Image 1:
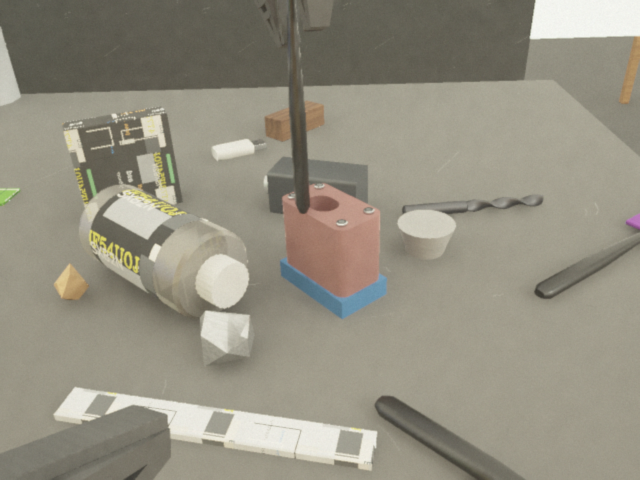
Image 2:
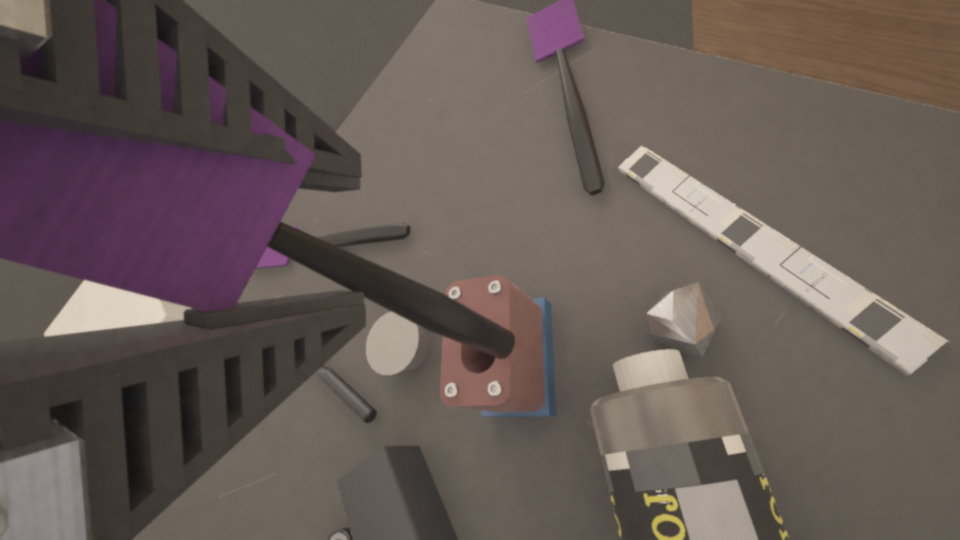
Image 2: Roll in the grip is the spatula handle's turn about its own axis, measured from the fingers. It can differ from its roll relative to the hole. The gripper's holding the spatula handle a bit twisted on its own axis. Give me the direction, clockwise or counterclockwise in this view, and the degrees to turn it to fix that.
Counterclockwise, 15°

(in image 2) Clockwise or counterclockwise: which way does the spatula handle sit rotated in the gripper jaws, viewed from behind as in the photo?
Clockwise

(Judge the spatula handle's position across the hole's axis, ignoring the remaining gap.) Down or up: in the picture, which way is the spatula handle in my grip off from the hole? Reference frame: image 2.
up

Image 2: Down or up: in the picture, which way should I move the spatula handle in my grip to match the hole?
down

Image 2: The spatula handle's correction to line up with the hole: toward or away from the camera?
Away

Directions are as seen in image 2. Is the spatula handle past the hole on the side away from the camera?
No

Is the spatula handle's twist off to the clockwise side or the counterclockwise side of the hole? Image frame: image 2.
clockwise
